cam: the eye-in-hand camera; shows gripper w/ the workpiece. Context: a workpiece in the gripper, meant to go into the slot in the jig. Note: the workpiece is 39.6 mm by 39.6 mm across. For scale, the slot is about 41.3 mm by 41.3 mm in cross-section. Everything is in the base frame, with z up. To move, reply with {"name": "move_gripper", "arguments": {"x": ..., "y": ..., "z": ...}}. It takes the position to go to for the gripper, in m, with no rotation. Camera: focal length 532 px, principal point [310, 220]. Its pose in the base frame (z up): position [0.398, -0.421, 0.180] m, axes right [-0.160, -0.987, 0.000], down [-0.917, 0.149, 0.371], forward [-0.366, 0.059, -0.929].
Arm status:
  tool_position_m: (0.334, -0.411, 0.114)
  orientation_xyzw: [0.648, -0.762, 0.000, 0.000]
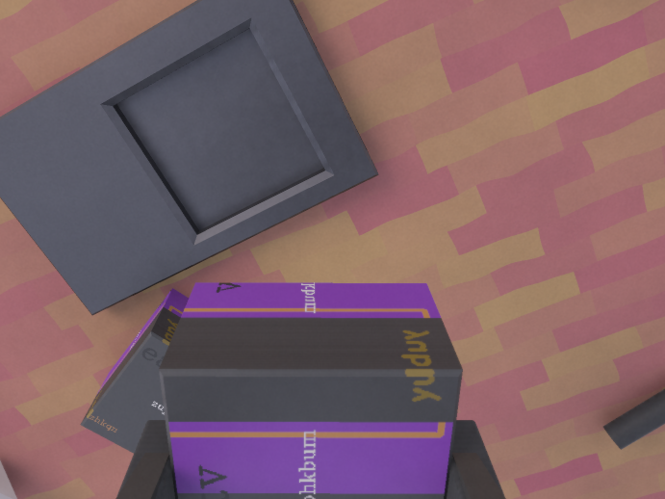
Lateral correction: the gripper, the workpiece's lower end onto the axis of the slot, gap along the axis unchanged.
{"name": "move_gripper", "arguments": {"x": 0.368, "y": -0.392, "z": 0.114}}
